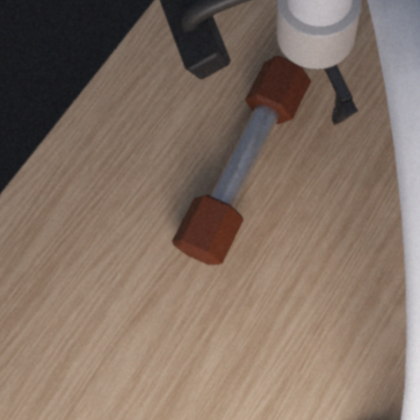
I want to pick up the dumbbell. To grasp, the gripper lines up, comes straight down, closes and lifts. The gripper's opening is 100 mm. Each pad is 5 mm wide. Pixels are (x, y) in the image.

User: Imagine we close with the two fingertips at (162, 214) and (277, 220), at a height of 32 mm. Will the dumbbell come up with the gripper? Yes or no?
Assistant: No
